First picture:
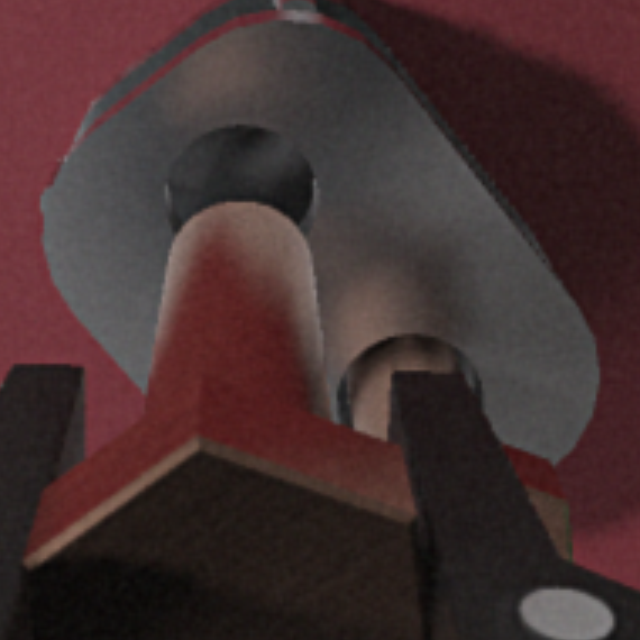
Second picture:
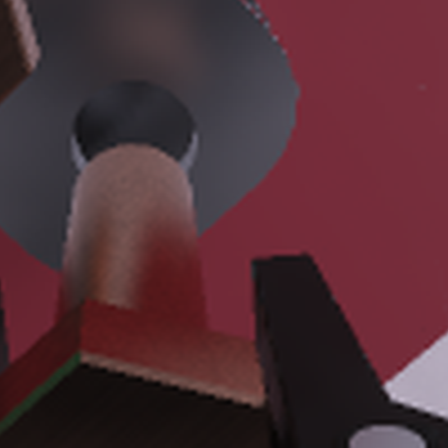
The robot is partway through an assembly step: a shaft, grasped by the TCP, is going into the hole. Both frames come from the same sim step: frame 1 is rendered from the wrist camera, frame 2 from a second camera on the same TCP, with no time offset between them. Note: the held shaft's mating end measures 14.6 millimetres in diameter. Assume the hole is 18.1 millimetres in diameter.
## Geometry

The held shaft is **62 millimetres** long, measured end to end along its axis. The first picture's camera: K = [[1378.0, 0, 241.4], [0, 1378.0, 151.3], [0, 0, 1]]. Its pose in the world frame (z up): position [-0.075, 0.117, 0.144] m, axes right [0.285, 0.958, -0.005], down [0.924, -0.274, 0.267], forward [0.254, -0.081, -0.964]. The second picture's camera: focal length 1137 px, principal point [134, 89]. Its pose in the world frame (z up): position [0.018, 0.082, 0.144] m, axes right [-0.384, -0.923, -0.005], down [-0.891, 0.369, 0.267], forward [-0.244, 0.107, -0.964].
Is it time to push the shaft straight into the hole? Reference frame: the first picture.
Yes. It's lined up and straight, so push it straight in.
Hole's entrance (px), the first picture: [241, 199]
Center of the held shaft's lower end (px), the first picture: [240, 270]
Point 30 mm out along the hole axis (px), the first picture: [239, 292]
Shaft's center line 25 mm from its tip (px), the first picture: [238, 375]
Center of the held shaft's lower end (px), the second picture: [132, 200]
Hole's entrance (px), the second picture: [133, 141]
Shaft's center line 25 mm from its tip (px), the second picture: [131, 289]
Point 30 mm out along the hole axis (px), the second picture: [132, 220]
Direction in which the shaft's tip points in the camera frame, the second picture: [0.00, -0.27, 0.96]
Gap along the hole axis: 24 mm
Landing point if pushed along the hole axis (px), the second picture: [133, 140]
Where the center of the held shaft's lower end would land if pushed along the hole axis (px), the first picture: [241, 199]
